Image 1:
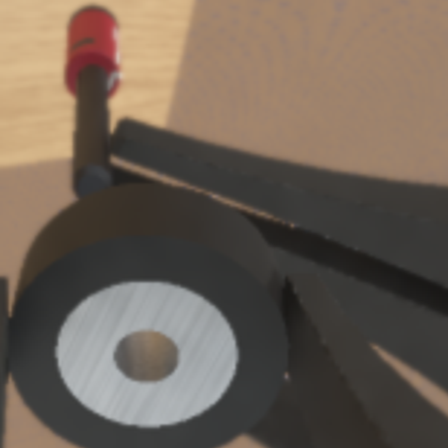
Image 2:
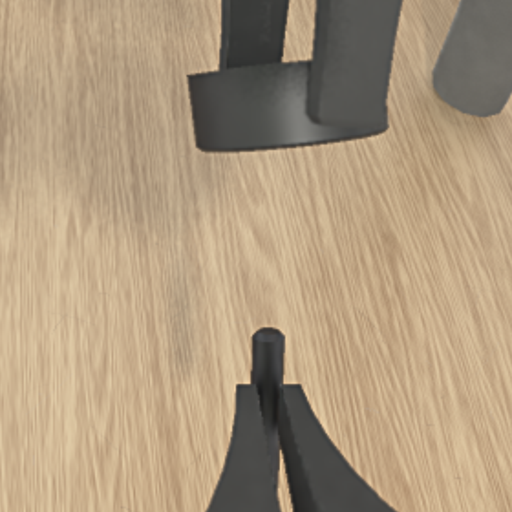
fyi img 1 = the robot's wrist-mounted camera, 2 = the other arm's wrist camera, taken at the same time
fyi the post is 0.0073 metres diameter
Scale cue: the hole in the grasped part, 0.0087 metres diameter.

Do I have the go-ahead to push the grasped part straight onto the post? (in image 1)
Not yet. Swing the grasped part's back end 4.1° right and 6.4° to the near side, pivoting on its leading end. Shift the grasped part 8.5 mm left. Then push it straight on.
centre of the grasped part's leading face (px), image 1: (149, 296)
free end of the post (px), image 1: (91, 186)
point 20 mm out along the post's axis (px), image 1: (90, 233)
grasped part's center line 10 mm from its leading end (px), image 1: (147, 336)
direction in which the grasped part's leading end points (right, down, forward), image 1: [0.06, -0.42, 0.91]
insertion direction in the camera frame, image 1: [0.00, -0.31, 0.95]
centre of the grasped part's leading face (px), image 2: (292, 139)
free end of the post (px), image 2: (268, 330)
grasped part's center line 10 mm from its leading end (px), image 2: (287, 88)
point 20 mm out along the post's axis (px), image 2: (271, 240)
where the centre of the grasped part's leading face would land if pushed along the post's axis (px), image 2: (286, 343)
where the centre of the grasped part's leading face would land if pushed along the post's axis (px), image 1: (140, 187)
